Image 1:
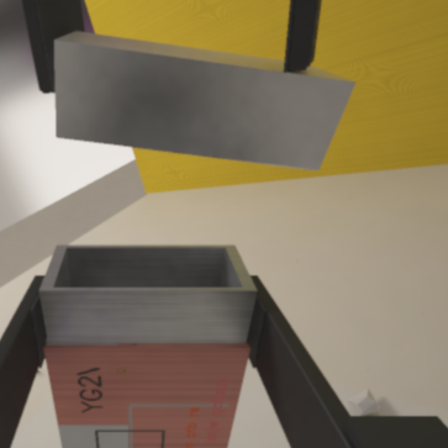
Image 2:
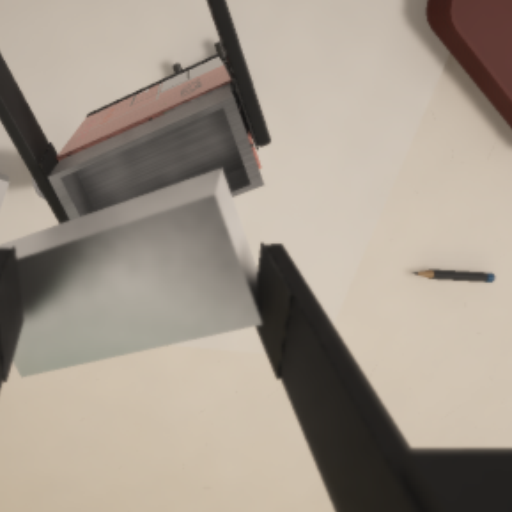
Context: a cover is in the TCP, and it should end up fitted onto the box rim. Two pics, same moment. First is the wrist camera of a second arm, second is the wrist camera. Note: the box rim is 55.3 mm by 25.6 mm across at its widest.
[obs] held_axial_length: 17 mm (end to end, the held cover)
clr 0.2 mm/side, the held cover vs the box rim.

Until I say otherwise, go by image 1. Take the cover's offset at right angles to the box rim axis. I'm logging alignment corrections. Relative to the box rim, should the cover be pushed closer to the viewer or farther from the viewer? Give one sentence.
It should be pushed closer to the viewer.
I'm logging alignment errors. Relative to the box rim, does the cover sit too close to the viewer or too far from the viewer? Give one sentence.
It sits too far from the viewer.
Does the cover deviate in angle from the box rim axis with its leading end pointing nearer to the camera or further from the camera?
further
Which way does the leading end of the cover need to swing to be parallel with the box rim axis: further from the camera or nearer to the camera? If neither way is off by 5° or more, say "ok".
ok
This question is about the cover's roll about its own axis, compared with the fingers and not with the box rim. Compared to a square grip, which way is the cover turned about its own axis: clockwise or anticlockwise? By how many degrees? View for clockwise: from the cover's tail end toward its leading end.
anticlockwise, 23°
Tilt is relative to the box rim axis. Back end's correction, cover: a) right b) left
b
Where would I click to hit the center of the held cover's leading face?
[184, 137]
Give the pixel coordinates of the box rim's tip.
[146, 265]
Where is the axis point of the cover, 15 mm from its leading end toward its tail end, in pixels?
[197, 66]
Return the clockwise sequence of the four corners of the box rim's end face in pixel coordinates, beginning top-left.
[56, 245], [235, 245], [257, 290], [38, 290]
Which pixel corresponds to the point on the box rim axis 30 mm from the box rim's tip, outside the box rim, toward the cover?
[149, 154]
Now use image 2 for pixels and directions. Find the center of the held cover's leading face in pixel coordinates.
[123, 263]
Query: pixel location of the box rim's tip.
[153, 181]
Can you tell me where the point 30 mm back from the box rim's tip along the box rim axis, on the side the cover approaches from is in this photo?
[147, 221]
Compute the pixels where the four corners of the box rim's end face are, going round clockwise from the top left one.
[47, 177], [233, 96], [264, 185], [86, 252]
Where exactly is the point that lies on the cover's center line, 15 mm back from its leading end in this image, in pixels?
[107, 293]
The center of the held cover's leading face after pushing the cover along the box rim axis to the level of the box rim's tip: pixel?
[134, 213]
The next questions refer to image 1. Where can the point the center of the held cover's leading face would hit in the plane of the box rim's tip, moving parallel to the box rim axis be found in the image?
[176, 254]
